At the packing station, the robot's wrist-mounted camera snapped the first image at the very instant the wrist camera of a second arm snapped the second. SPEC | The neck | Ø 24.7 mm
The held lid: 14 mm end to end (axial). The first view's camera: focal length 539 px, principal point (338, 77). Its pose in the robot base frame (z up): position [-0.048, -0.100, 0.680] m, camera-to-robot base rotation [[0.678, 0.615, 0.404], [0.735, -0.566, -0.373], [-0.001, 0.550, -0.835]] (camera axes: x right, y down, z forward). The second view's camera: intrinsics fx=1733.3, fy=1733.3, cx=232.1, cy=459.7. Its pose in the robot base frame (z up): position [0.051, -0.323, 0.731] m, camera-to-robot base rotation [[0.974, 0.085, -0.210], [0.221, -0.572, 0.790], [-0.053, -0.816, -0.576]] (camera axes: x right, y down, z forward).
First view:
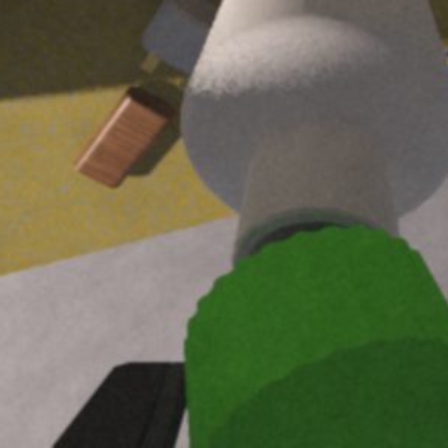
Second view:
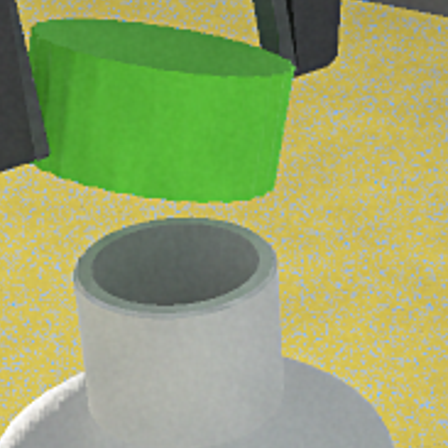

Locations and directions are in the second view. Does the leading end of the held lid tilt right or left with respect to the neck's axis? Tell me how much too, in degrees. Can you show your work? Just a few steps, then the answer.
Leading end at (147, 165)
10 mm back along its center line: (158, 81)
If it were straight, that would be at (140, 86)
The difference has a component of 18.8 px right
At about 8.65 px/mm, that's 18.8 / 8.65 = 2.2 mm
Its rear end leans asin(2.2 / 10) = 13° that way, so its leading end points left
Final answer: 13 degrees left

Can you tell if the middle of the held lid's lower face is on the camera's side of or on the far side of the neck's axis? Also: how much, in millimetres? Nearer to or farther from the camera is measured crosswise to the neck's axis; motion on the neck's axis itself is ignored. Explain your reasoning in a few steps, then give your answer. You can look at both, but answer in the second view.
The second view: leading end at (147, 165), neck at (175, 263)
The first view: leading end at (314, 321), neck at (317, 269)
Let g be the gap along the axis, d the offset away from the second view's camera, and s the offset to the right in the second view
s ≈ -2.3 mm
In the second view it looks 11.6 mm out along the axis: 0.88 g + 0.48 d = 11.6
In the first view it looks 5.9 mm out along the axis: 0.8 g - 0.53 d + 0.28 s = 5.9
Solving: g = 10.9 mm, d = 4.1 mm
Final answer: 4.1 mm to the far side

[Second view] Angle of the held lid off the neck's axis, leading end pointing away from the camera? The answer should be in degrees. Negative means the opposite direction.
-12

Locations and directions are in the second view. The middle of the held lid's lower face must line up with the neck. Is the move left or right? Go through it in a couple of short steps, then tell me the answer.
Leading end at (147, 165), neck at (175, 263)
Gap along the axis ≈ 11.0 mm
Pushed straight on, it lands at (154, 248)
Its miss has a component of 19.2 px left
Scale that way ≈ 8.26 px/mm
Offset = 19.2 / 8.26 = 2.3 mm
Final answer: Right
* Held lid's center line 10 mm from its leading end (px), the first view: (338, 401)
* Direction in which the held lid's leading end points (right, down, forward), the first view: [-0.29, -0.47, 0.83]
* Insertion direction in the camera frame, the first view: [0.00, -0.55, 0.84]
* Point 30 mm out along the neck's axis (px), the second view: (155, 22)
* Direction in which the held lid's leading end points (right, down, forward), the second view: [-0.15, 0.91, 0.38]
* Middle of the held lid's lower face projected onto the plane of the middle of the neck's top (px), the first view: (317, 248)

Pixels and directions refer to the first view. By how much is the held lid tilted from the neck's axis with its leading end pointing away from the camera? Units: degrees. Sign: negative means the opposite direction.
+5

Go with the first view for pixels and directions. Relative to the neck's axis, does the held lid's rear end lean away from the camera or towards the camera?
Towards
